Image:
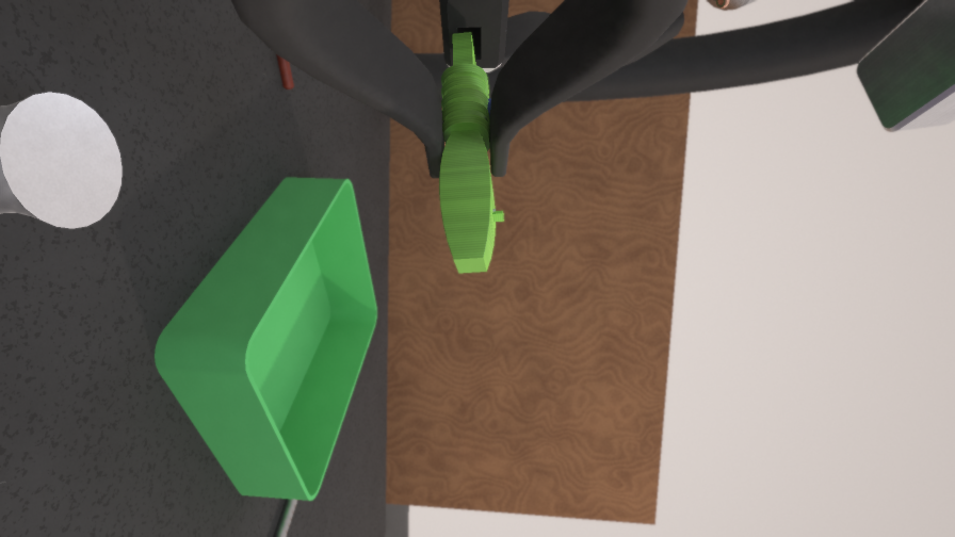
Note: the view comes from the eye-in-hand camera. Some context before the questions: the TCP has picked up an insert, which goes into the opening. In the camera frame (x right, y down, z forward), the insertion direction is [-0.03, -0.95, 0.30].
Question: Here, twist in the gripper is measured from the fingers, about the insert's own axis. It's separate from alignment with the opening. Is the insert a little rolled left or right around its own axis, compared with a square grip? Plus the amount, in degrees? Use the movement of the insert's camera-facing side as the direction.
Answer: Left, 6 degrees
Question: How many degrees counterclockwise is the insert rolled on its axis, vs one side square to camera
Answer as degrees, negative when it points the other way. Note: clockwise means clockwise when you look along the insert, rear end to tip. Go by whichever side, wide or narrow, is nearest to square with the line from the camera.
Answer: 6
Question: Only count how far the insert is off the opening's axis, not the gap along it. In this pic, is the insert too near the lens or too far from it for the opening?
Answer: Too near
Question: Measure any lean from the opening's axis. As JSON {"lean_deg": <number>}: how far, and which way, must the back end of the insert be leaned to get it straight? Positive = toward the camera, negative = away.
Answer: {"lean_deg": -3}
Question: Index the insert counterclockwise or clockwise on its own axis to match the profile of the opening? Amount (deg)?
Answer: Clockwise, 6 degrees
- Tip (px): (464, 47)
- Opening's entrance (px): (469, 44)
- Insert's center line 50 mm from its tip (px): (468, 197)
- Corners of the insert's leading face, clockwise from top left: (453, 33), (471, 32), (475, 60), (458, 62)
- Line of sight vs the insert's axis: 45 degrees
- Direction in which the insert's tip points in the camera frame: [-0.03, -0.94, 0.35]
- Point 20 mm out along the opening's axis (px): (471, 100)
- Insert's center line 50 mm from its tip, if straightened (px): (468, 201)
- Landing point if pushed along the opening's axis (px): (464, 40)
